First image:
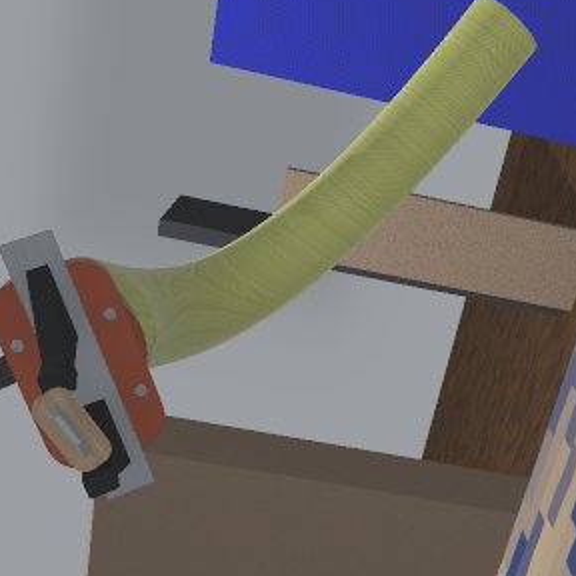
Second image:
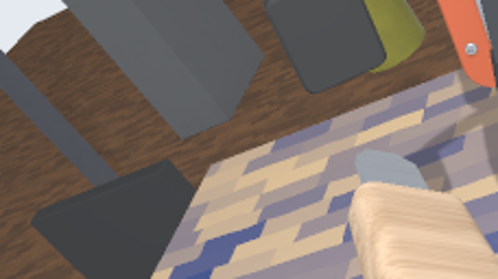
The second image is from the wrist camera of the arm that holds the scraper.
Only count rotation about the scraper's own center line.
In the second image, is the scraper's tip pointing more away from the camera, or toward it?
Away
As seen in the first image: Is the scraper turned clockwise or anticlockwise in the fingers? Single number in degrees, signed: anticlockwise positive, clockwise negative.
14
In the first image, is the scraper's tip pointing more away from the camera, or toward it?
Toward
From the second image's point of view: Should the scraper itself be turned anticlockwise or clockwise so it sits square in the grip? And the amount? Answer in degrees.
Anticlockwise, 14°
